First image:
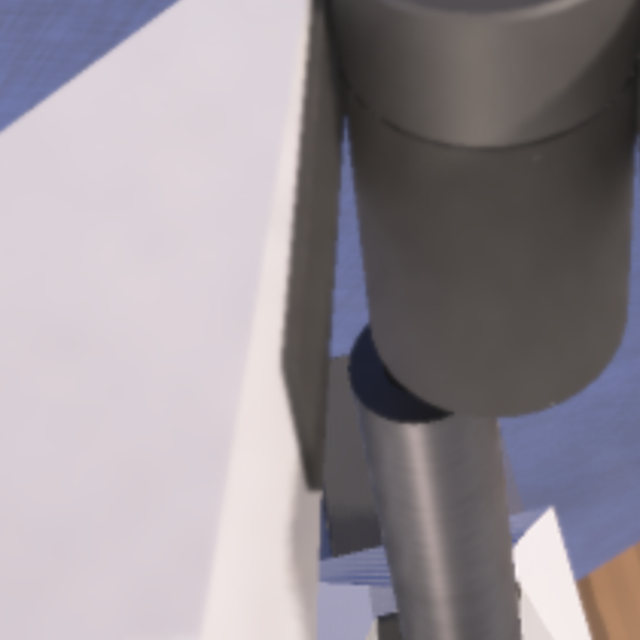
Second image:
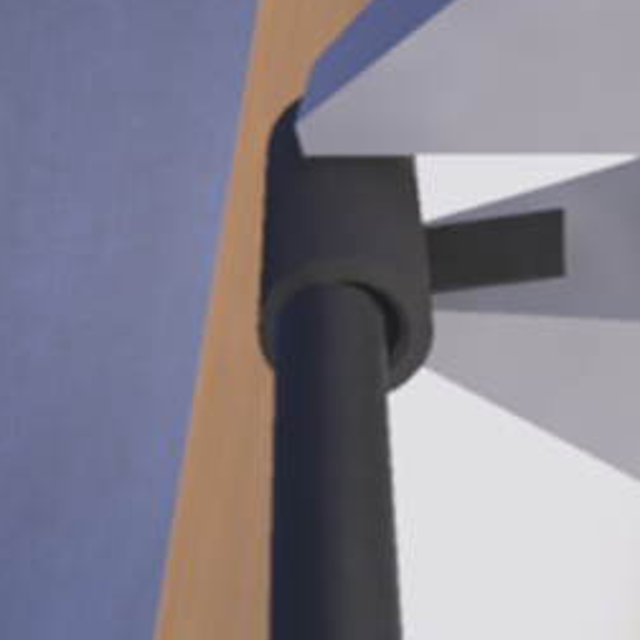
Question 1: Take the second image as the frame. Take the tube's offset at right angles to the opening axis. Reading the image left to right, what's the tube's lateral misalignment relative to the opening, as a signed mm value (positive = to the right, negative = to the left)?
-2 mm

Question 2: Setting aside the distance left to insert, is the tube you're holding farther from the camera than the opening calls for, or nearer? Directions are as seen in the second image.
Nearer

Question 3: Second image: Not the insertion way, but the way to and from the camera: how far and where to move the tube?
6 mm farther from the camera

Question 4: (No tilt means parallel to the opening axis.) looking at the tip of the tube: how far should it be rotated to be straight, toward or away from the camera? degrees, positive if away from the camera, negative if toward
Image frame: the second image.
+2.3°

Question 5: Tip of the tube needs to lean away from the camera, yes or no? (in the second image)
Yes

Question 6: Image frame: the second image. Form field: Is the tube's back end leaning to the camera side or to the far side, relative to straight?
The back end leans 2.3° to the far side.
